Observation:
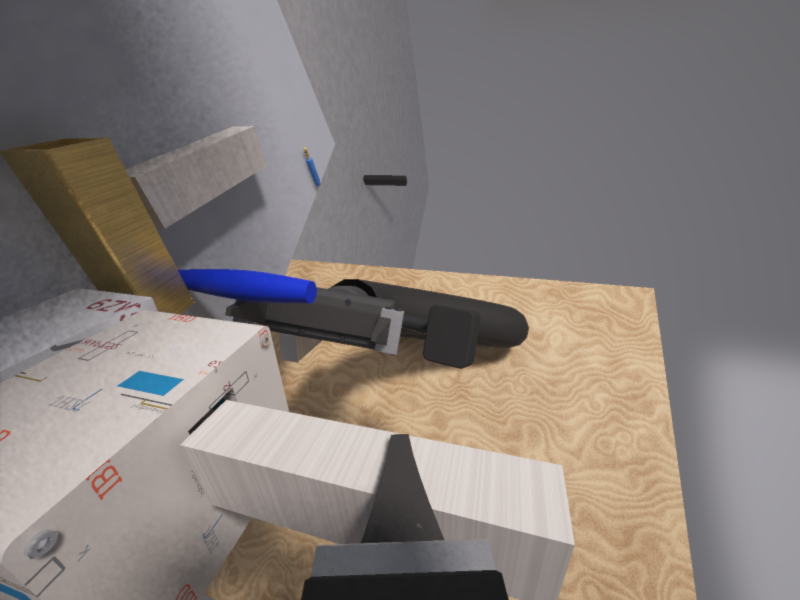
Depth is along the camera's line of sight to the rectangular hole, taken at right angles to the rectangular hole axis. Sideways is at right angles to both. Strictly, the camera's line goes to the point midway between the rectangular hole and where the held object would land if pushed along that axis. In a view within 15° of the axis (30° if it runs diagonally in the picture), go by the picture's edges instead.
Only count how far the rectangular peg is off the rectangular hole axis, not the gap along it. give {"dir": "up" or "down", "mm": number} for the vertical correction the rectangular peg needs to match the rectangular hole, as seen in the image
{"dir": "up", "mm": 4.7}

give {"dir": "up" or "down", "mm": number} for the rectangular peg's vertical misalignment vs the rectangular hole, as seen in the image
{"dir": "down", "mm": 4.7}

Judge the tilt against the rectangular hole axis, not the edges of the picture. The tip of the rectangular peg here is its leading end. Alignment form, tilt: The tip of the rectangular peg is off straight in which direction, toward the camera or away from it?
The tip is off straight by 3° away from the camera.

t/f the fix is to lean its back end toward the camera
false

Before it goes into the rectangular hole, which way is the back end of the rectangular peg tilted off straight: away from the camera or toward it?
The back end is tilted 3° toward the camera.

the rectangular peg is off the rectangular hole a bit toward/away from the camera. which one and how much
toward, 4.8 mm

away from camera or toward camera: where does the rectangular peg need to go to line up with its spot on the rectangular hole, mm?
away from camera, 4.8 mm
